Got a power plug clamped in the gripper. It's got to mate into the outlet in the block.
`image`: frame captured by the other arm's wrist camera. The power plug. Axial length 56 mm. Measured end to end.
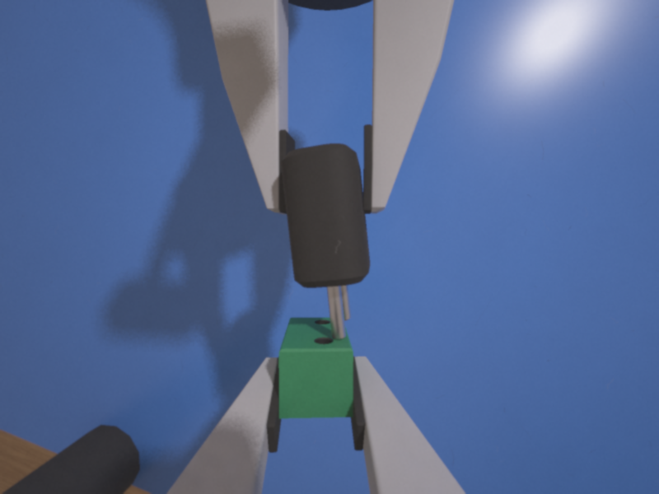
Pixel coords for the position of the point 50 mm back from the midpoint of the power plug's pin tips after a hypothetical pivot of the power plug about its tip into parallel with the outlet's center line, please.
(343, 179)

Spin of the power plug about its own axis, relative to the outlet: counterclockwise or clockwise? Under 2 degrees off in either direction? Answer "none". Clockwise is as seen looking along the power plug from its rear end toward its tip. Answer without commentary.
Clockwise

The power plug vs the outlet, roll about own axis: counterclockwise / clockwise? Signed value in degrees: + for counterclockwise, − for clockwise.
-12

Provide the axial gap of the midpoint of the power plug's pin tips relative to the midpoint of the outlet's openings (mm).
0.5 mm

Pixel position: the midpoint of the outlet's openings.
(323, 330)

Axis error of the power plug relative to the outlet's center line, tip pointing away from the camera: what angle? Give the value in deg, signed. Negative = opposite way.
0

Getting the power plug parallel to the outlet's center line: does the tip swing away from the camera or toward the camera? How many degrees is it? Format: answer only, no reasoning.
0 degrees

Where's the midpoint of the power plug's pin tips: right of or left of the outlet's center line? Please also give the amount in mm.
Right, 6.6 mm

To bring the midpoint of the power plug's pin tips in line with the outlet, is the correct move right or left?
Left

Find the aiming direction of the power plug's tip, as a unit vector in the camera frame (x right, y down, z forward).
[0.11, 0.99, 0.04]

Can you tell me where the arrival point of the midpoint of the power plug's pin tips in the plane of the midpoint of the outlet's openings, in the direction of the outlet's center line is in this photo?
(342, 329)

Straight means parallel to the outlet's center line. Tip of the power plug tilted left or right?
Right

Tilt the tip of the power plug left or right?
Left

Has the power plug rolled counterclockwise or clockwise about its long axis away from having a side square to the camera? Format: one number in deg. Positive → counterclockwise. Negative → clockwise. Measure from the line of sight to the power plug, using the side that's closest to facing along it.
-8

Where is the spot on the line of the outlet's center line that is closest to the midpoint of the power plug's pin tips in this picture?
(323, 328)

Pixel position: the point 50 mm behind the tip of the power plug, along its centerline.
(326, 180)

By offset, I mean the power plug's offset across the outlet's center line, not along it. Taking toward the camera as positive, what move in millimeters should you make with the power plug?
1.6 mm

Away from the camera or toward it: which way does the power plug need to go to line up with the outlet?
toward

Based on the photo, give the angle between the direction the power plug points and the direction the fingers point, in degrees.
6 degrees
